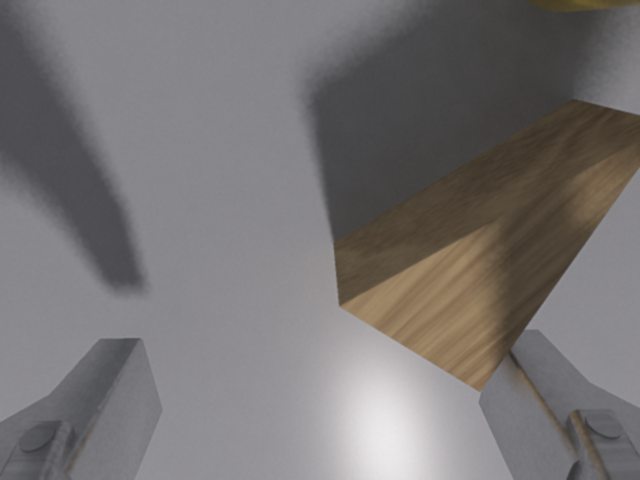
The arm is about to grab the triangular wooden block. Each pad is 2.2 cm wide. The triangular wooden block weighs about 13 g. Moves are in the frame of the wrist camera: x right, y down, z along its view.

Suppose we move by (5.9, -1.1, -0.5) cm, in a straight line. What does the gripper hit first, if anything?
The triangular wooden block
